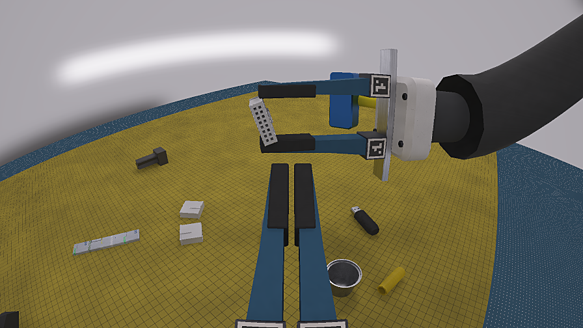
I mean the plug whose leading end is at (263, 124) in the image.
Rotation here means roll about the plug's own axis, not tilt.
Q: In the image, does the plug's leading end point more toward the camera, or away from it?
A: Toward
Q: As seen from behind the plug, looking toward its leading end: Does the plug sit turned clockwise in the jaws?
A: Yes
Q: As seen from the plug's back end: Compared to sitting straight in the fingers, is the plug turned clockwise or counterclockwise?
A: Clockwise
